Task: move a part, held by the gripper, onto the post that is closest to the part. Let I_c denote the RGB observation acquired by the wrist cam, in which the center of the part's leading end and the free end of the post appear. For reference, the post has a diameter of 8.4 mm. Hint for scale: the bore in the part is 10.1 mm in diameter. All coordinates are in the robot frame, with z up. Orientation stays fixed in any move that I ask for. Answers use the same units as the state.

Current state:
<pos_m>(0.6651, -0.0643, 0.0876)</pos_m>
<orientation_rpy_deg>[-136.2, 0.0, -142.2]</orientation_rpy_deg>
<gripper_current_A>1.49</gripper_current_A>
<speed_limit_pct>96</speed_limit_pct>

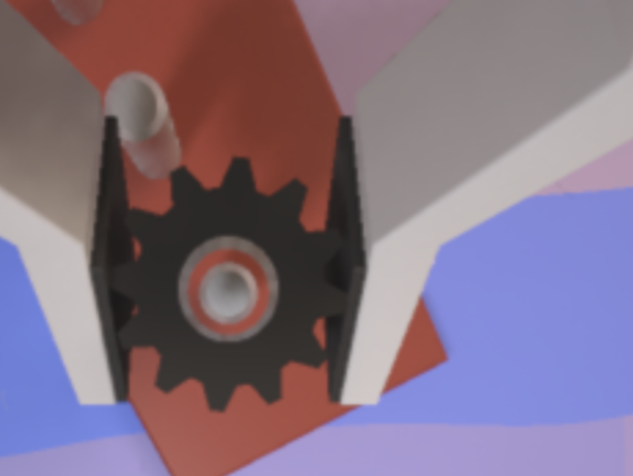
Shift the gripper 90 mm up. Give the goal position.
(0.6651, -0.0643, 0.1776)
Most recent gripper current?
1.49 A
